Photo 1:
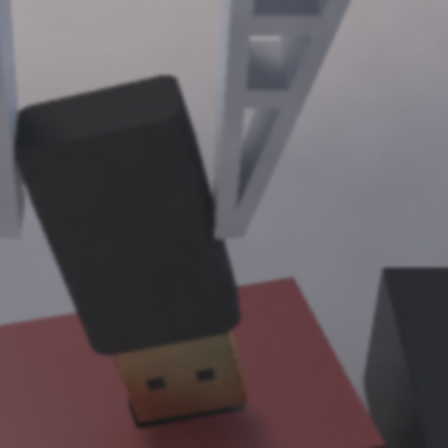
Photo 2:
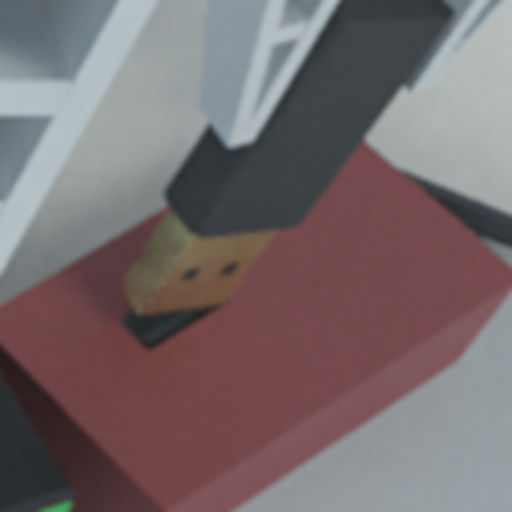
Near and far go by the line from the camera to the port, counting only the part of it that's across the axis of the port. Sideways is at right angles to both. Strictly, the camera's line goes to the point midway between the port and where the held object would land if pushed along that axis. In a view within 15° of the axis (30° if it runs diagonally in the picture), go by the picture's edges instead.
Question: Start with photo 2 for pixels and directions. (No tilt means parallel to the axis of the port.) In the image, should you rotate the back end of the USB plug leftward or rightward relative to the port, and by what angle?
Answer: Leftward, 6°

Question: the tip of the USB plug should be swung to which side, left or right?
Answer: right

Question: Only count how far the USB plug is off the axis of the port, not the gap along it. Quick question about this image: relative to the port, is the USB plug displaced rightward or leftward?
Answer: It's displaced leftward.

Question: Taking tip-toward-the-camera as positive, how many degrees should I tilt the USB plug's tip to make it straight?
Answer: -13 degrees

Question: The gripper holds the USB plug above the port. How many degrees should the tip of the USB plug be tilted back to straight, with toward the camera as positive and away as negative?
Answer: -13°

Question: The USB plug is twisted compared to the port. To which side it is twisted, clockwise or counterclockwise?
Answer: Clockwise
